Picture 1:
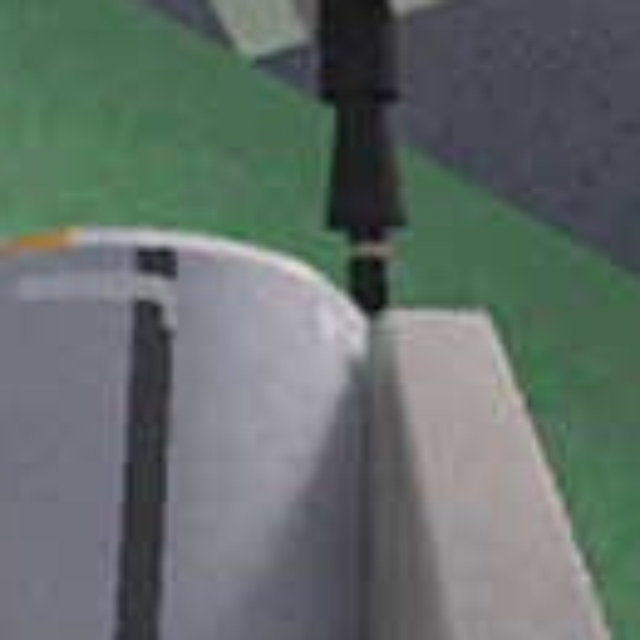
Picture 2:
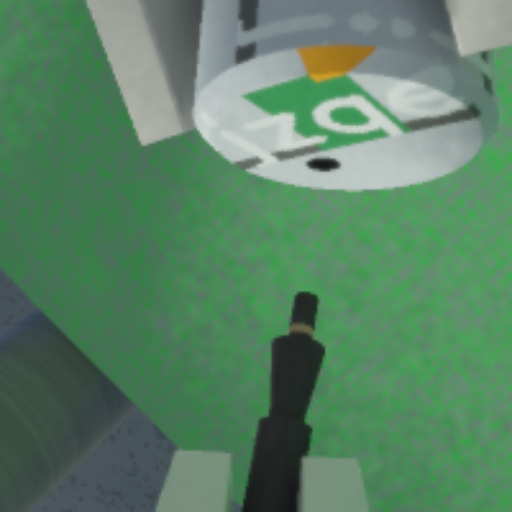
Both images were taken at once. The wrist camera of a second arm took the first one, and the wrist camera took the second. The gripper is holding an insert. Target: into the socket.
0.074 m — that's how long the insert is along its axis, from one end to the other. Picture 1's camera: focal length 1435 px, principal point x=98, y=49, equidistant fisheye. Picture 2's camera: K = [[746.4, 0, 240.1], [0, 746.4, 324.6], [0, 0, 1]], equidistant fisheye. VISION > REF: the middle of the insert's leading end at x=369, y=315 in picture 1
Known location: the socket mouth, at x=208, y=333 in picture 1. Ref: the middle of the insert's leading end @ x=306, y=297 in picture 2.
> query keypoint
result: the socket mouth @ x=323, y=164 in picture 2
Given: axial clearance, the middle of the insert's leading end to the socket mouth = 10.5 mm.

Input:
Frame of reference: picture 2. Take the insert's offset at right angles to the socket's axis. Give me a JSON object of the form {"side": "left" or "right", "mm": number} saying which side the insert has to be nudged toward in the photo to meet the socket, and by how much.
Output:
{"side": "right", "mm": 1.7}
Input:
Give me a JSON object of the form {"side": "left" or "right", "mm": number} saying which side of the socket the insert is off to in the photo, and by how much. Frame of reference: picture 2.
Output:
{"side": "left", "mm": 1.7}
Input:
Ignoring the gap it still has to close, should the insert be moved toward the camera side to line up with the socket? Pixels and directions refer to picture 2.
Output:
Yes
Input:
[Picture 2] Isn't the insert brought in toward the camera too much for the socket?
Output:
No
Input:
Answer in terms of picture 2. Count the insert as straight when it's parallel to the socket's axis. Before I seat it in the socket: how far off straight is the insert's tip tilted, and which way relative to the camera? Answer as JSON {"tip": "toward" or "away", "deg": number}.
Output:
{"tip": "away", "deg": 16}
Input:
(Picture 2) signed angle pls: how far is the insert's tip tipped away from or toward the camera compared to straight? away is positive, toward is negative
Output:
+16°
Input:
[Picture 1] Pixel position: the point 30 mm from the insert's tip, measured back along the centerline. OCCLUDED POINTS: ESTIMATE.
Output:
x=356, y=15
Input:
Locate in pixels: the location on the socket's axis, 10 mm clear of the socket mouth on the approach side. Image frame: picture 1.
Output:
x=211, y=218
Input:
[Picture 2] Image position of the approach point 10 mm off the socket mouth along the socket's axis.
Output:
x=321, y=241
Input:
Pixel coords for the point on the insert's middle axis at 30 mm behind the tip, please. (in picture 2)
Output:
x=275, y=483
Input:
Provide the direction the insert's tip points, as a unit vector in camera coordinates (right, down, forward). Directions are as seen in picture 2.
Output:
[0.18, -0.88, 0.44]
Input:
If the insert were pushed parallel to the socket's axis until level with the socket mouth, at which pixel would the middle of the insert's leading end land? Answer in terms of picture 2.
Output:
x=309, y=233
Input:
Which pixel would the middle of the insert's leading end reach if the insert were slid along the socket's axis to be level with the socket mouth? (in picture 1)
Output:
x=370, y=419
